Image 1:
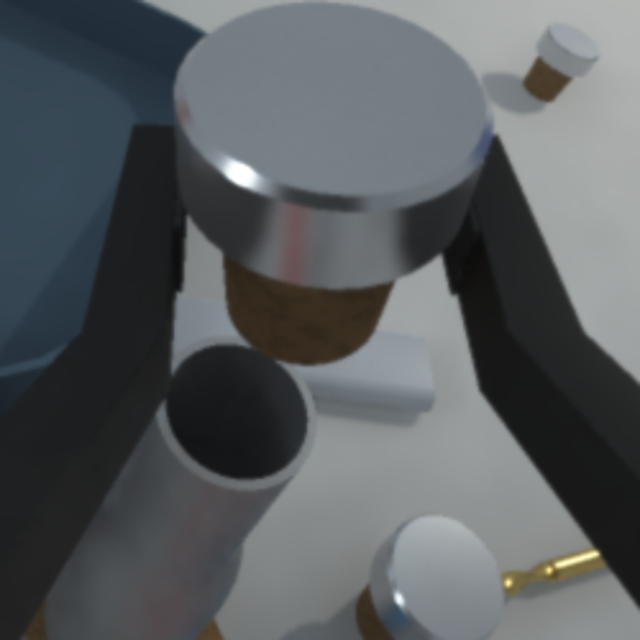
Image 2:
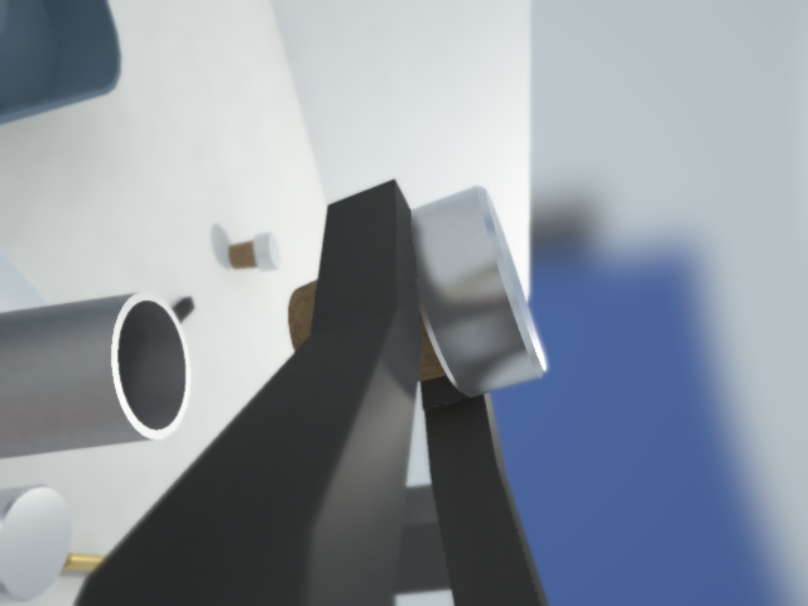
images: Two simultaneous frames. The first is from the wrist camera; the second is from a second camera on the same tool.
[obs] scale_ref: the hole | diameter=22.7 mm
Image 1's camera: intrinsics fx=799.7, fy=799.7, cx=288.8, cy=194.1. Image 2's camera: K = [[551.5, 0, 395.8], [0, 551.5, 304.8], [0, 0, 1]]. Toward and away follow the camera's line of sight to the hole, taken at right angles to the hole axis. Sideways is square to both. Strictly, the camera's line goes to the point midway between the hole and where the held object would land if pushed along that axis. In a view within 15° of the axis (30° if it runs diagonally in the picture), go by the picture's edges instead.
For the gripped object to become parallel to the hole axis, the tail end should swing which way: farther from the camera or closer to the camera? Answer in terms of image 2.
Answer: farther

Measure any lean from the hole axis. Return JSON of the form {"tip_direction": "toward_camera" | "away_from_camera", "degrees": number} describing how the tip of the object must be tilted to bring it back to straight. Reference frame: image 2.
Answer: {"tip_direction": "toward_camera", "degrees": 11}

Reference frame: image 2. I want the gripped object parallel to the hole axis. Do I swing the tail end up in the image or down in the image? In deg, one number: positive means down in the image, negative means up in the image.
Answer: 9

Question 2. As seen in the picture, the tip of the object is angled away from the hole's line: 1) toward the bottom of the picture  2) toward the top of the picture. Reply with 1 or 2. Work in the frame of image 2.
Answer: 1
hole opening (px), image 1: (238, 408)
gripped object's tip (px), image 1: (303, 297)
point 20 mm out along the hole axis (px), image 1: (280, 337)
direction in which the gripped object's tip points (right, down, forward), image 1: [-0.08, 0.69, 0.72]
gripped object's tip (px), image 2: (318, 342)
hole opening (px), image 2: (155, 364)
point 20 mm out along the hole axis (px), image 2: (266, 349)
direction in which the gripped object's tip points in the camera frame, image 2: [-0.92, 0.30, 0.26]
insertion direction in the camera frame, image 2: [-0.99, 0.14, 0.07]
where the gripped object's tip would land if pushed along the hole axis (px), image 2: (155, 364)
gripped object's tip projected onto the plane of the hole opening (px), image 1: (238, 408)
